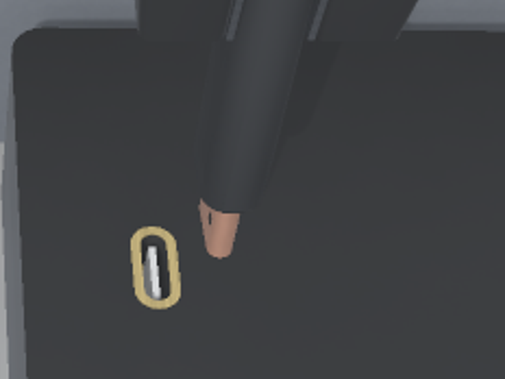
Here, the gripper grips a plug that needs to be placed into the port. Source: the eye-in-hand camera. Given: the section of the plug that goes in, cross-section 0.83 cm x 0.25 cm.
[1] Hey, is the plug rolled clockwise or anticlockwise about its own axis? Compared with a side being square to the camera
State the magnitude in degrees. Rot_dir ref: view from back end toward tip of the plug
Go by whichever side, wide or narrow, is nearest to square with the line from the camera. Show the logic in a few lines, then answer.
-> Across its tip, its midline runs from [202, 230] to [226, 230]
Square to the camera, that would run from [202, 228] to [226, 232]
So it's rolled about 16° anticlockwise
So: 16° anticlockwise
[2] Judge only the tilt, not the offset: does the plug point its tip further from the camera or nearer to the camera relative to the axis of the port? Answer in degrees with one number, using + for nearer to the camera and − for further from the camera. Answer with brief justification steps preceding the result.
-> If it were straight, the plug would be seen about 39° from end-on
It's seen about 47° from end-on
Its back end leans 47 - 39 = 8° further from the camera, so its tip points nearer to the camera
So: 8
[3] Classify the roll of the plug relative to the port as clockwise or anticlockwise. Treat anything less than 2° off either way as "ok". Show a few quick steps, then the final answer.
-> Across its tip, its midline runs from [202, 230] to [226, 230]
Matched to the port, that would run from [202, 230] to [226, 230]
So it's rolled about 0°
So: ok
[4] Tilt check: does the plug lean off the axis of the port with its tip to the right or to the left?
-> right
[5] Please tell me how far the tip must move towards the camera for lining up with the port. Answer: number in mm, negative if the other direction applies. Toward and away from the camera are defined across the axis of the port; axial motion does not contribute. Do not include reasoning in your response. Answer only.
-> -0.5
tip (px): [214, 230]
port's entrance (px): [155, 267]
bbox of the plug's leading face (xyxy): [199, 202, 230, 259]
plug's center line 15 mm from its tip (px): [241, 110]
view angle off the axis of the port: 37°
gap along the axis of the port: 8.8 mm
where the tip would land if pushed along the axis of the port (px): [199, 281]
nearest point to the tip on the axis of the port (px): [168, 215]
